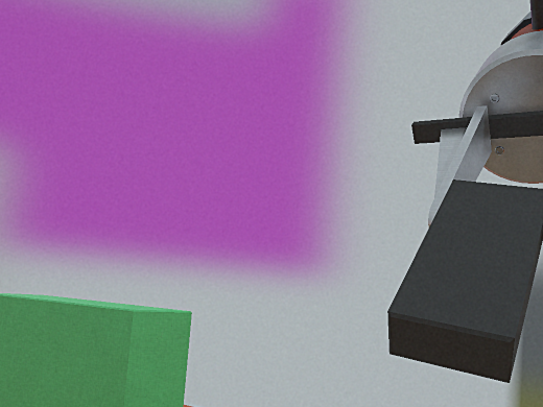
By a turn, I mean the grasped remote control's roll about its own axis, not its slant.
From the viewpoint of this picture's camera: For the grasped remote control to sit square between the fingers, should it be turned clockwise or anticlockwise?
Anticlockwise
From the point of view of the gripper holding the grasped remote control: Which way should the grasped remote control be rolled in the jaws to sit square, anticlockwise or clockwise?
Clockwise
